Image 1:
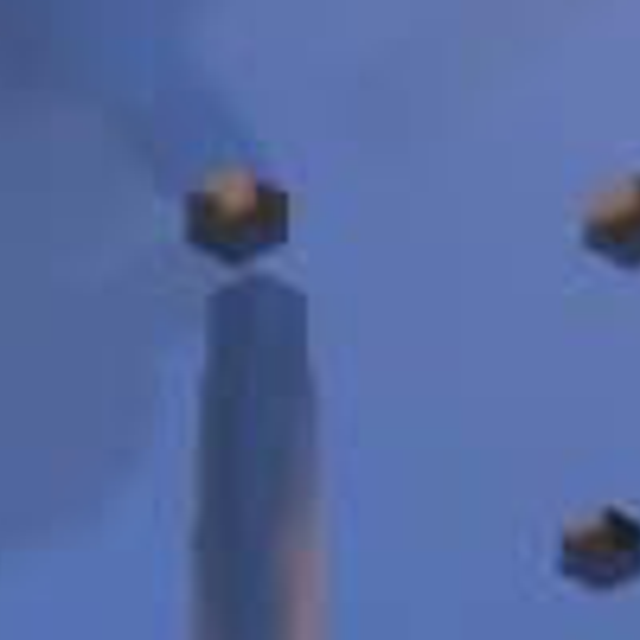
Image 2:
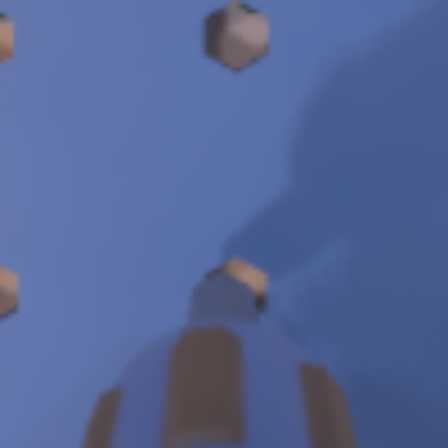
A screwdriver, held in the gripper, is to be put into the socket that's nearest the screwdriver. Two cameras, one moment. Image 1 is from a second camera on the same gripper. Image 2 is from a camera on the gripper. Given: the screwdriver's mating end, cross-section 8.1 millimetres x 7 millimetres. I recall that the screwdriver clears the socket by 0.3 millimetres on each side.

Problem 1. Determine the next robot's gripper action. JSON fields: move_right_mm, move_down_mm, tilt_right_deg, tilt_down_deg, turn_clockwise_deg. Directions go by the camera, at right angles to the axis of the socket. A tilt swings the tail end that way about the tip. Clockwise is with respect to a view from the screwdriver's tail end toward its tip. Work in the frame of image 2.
{"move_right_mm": 1.6, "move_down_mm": 1.2, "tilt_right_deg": 0, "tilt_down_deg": 0, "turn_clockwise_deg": 0}
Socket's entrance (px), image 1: [236, 218]
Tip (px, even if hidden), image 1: [257, 314]
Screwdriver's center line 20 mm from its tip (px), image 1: [257, 469]
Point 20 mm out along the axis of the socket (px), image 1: [235, 357]
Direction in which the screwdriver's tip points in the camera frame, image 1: [0.00, -0.66, 0.75]
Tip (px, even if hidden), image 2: [223, 304]
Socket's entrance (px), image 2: [235, 292]
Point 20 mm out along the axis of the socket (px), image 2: [237, 330]
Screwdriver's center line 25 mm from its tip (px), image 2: [222, 356]
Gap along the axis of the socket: 12.2 mm
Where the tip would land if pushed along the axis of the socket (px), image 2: [223, 282]
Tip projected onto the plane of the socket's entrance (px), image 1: [257, 232]
